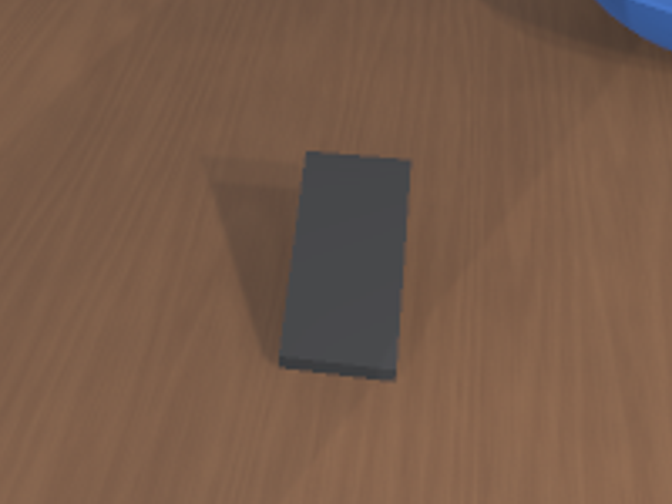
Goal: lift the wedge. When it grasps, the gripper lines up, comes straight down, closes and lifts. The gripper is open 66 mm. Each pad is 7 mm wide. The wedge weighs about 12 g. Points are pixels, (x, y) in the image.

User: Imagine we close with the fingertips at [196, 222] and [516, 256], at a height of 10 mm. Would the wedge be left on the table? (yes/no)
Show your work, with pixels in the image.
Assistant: Way in: clear.
The fingers overlap it by 6 mm from their tips.
Width at the pads: 21 mm
Once gripped, the pads press on it head-on.
Weight: about 12 g
Center of mass: [348, 254], 2 mm horizontally from the middle of where it's gripped
The pads can hold that.
Answer: no
